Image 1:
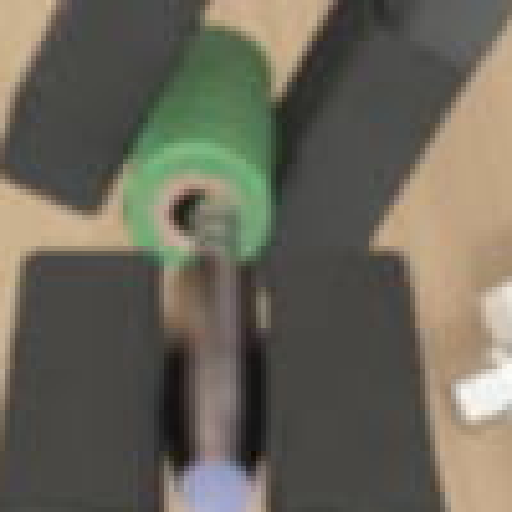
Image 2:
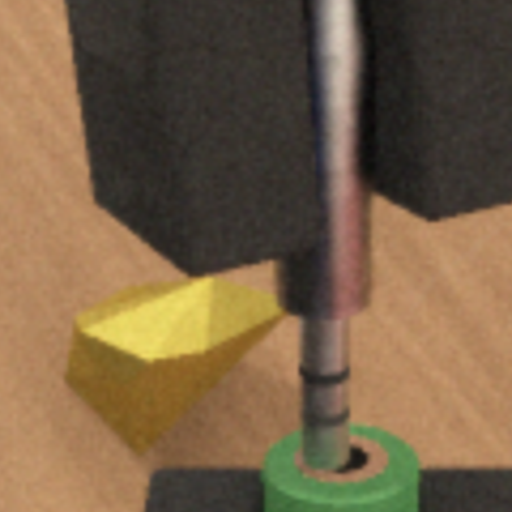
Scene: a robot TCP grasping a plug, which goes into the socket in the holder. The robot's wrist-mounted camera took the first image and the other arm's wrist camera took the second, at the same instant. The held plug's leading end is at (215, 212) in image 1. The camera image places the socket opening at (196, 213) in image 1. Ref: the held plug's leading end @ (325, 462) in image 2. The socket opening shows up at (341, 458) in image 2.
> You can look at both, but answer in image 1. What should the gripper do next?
Tilt the plug's back end 4 deg away from the camera, pivoting on its tip. Shift the plug 1.4 mm left. Then slide it straight in.

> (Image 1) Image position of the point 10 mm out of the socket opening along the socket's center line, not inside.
(190, 280)

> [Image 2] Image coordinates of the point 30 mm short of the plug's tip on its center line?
(321, 74)

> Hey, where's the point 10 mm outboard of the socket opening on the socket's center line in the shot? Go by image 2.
(341, 336)

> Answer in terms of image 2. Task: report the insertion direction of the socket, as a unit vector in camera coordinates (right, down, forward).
[0.00, 0.87, 0.49]

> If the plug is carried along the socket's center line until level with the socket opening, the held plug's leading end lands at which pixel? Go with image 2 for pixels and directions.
(325, 465)

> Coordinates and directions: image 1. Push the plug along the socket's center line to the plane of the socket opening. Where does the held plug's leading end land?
(215, 210)

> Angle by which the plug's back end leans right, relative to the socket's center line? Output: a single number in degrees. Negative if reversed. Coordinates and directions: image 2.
0

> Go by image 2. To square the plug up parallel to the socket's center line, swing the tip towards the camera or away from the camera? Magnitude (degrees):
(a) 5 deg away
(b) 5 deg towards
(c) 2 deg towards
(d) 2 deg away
b

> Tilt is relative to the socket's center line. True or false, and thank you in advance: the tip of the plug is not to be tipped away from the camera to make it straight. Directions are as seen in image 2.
True
